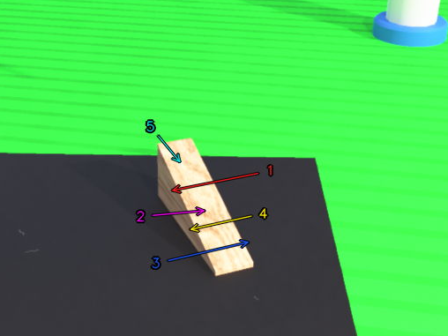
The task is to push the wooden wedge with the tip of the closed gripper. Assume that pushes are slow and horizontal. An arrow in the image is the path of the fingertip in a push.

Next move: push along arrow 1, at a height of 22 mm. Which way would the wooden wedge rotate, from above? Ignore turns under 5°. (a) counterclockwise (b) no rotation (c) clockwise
a
